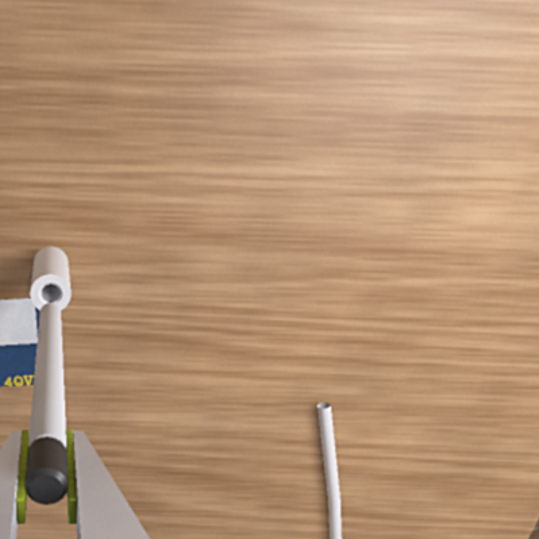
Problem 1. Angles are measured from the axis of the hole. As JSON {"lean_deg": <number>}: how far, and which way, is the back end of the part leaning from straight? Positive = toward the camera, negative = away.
{"lean_deg": 5}

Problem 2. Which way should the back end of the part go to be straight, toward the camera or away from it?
Away from the camera, by 5°.
